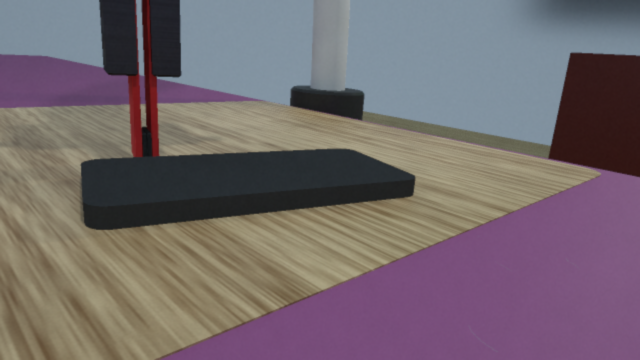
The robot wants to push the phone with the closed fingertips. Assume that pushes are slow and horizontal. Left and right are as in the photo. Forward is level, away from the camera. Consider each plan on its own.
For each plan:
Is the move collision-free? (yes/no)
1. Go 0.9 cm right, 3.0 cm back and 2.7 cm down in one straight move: no
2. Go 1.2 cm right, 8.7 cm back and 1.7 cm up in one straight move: no
